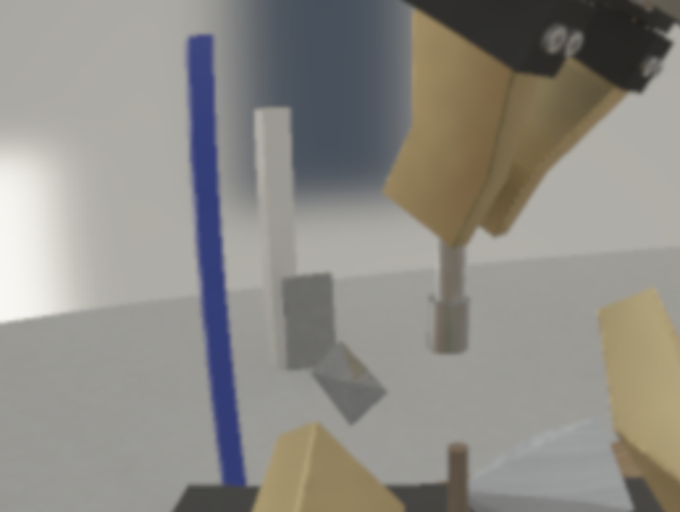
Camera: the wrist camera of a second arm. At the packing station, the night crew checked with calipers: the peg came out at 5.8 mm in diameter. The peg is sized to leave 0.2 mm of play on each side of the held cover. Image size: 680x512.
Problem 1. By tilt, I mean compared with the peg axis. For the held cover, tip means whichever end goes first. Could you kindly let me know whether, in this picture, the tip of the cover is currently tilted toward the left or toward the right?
The tip is tilted toward the left.
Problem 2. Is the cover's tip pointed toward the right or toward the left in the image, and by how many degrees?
Toward the left, 3°
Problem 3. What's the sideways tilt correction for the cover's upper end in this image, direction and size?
Left, 3°
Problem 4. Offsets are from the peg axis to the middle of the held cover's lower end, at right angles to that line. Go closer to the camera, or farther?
Closer.
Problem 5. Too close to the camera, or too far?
Too far.
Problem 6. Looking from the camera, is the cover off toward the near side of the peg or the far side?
Far side
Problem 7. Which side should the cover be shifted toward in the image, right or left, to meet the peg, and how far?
Right, 2.4 mm
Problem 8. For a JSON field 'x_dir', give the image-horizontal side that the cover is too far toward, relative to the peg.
left
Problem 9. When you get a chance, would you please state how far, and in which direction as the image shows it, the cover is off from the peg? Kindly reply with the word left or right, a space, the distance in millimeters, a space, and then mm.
left 2.4 mm
